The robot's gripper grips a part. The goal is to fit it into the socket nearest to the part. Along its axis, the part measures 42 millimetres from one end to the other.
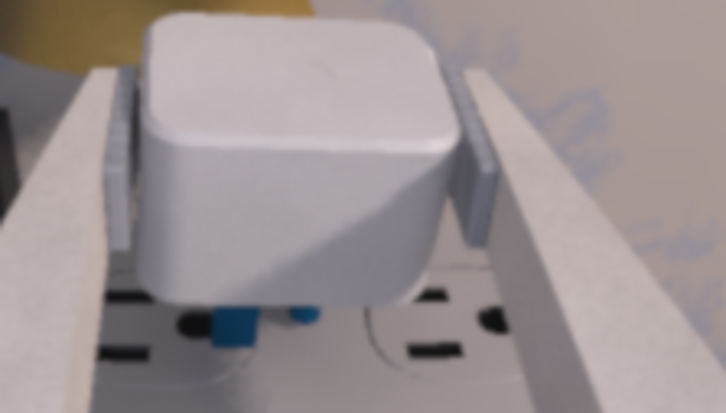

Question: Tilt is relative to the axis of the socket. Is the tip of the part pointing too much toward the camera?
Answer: No
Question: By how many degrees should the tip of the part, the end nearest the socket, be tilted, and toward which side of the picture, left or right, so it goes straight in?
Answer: 4° to the right
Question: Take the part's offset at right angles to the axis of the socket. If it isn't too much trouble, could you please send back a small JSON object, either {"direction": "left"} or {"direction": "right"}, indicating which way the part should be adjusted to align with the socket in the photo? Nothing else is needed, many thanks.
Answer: {"direction": "left"}
